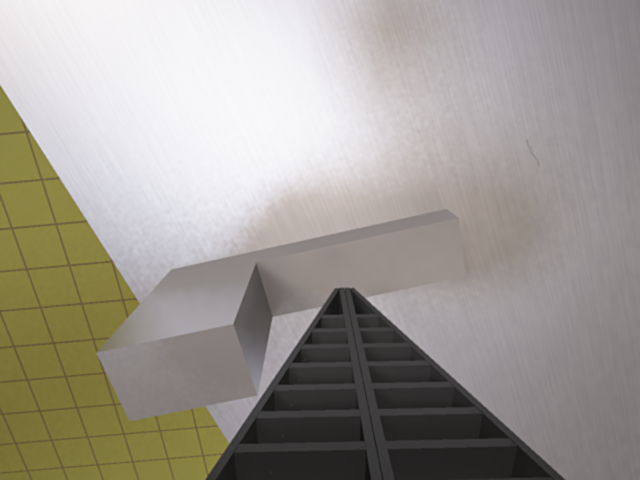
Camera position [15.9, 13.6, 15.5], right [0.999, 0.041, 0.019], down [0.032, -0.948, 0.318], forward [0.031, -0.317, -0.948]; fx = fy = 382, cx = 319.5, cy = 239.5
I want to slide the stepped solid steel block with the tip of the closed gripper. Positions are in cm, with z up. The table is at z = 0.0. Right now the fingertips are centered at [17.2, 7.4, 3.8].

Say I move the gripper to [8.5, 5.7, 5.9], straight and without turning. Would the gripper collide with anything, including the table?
Yes

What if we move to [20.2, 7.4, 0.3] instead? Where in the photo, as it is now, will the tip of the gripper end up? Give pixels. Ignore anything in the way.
[409, 266]
